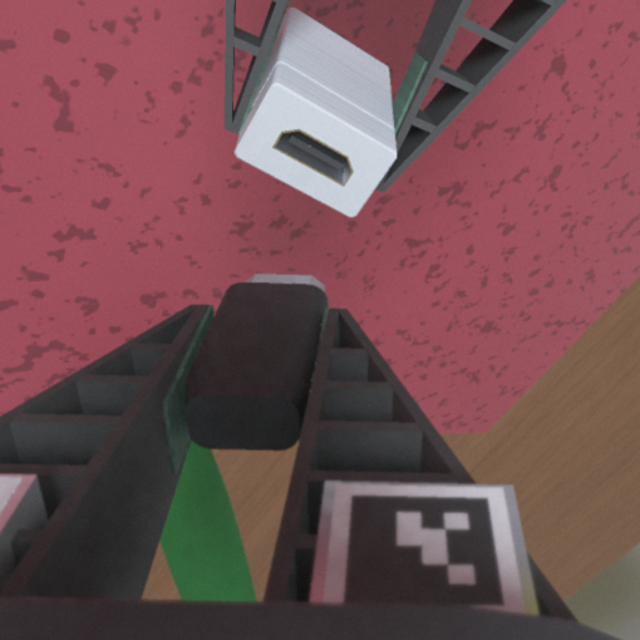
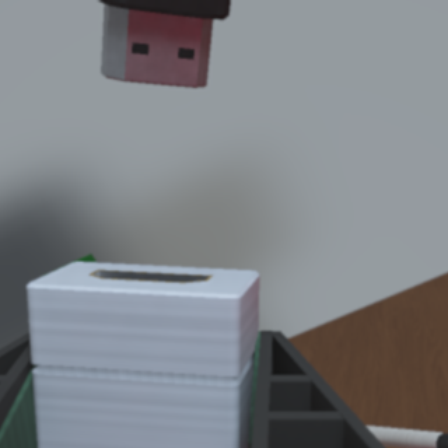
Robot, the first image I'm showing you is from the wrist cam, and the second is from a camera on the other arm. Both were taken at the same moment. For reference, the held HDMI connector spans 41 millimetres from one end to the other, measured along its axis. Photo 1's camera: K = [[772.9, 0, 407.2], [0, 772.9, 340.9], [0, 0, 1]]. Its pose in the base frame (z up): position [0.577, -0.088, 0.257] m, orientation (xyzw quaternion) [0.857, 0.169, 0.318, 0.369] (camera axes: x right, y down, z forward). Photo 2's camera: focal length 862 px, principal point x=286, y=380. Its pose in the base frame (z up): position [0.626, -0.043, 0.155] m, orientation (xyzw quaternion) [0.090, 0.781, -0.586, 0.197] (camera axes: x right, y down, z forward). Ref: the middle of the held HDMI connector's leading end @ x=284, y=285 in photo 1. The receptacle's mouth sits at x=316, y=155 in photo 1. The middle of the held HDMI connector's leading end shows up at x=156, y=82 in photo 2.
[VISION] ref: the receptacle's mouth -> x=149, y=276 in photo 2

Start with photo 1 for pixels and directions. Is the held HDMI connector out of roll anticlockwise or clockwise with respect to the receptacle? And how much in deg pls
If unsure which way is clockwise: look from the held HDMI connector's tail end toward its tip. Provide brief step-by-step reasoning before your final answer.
Across its tip, its midline runs from x=243, y=284 to x=324, y=287
Matched to the receptacle, that would run from x=248, y=265 to x=319, y=305
So it's rolled about 31° anticlockwise
So: anticlockwise, 31 deg

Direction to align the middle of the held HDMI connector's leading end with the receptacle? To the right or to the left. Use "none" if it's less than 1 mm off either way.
right

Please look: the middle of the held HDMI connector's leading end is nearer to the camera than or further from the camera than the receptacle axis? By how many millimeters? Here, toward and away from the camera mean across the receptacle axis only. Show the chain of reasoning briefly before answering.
Photo 1: tip at x=284, y=285, receptacle at x=316, y=155
Photo 2: tip at x=156, y=82, receptacle at x=149, y=276
Let g be the gap along the axis, d the offset away from photo 1's camera, and s the offset to the right in photo 1
s ≈ -3.3 mm
In photo 1 it looks 22.7 mm out along the axis: 0.45 g + 0.9 d + 0.02 s = 22.7
In photo 2 it looks 26.0 mm out along the axis: 0.98 g + 0.19 d - 0.02 s = 26.0
Solving: g = 23.9 mm, d = 13.4 mm
So: further, 13.4 mm

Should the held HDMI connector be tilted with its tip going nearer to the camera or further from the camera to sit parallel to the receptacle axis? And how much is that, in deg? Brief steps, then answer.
Tip at x=284, y=285
30 mm back along its center line: x=256, y=377
If it were straight, that would be at x=269, y=407
The difference has a component of 26.2 px nearer to the camera
At about 5.08 px/mm, that's 26.2 / 5.08 = 5.2 mm
Its tail end leans asin(5.2 / 30) = 10° that way, so its tip points further from the camera
So: nearer, 10 deg

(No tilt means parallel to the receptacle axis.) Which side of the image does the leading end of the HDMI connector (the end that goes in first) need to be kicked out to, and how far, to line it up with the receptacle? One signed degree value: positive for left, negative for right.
4°

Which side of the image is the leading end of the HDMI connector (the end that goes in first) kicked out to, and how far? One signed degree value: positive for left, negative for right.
-4°

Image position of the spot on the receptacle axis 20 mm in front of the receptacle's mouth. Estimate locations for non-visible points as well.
x=311, y=209

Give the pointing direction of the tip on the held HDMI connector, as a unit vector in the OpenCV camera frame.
[-0.01, -0.49, 0.87]

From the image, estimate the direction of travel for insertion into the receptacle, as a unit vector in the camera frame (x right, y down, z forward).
[-0.05, -0.64, 0.77]

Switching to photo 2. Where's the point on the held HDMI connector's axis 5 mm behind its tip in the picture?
x=159, y=42

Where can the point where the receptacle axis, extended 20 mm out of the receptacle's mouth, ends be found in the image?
x=145, y=112

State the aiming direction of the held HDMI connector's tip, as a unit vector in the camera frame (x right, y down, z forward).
[-0.14, 0.89, 0.43]

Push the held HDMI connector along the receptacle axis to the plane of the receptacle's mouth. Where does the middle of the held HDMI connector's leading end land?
x=159, y=258

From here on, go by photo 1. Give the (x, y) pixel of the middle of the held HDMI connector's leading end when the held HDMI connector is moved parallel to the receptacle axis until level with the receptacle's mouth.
x=292, y=215

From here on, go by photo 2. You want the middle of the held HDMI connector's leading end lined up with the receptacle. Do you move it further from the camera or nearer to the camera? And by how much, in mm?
nearer, 13.9 mm

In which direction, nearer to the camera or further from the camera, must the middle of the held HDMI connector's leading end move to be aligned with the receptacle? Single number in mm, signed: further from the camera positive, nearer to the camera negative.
-13.9
